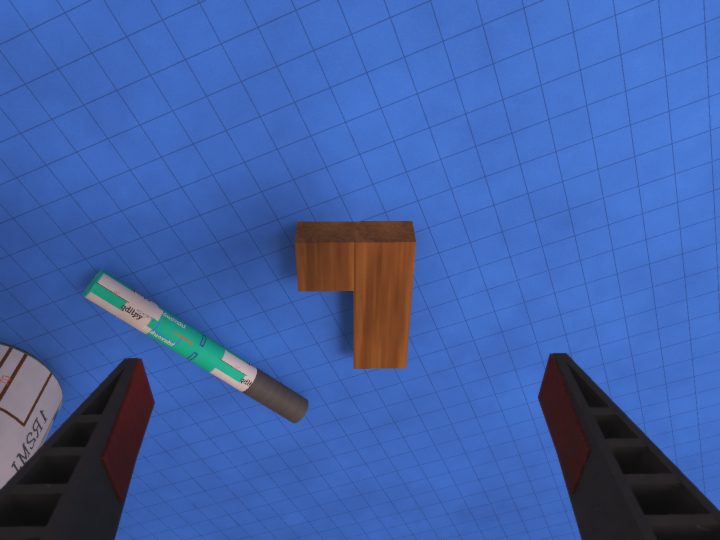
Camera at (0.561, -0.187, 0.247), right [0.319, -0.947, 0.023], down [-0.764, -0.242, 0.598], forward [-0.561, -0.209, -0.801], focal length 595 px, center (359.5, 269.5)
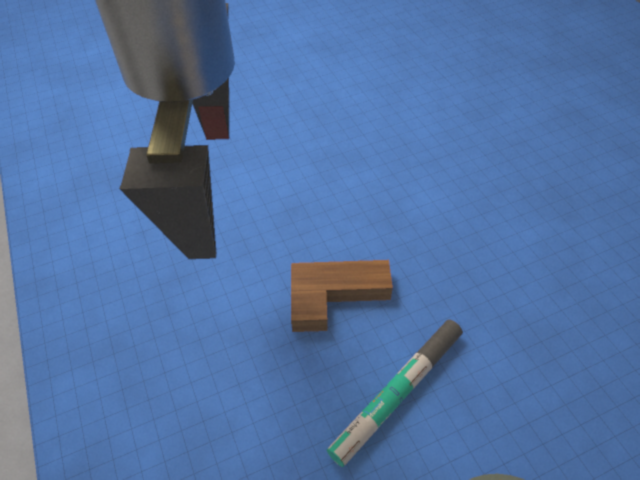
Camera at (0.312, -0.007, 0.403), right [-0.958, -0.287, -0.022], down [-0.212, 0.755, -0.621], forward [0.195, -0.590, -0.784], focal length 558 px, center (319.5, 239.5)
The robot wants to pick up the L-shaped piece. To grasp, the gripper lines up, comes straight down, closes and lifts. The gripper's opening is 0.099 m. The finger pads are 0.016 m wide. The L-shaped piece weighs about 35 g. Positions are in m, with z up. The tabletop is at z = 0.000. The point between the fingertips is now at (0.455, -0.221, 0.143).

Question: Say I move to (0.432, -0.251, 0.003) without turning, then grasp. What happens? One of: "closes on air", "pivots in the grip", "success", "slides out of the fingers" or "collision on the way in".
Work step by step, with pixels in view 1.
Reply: Open fingertips: (285, 203) and (494, 202)
Their height above the table: 0.003 m
Way in: clear.
Between the pads: nothing. They close 0.004 m to the side of it.
Answer: closes on air

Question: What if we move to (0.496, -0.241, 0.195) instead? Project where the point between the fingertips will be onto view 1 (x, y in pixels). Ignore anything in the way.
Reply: (557, 479)

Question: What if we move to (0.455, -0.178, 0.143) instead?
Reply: (171, 340)

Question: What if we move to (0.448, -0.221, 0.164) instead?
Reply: (338, 468)

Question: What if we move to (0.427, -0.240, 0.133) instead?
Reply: (378, 428)

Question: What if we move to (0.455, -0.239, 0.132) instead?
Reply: (407, 360)

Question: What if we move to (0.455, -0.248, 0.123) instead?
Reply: (433, 343)
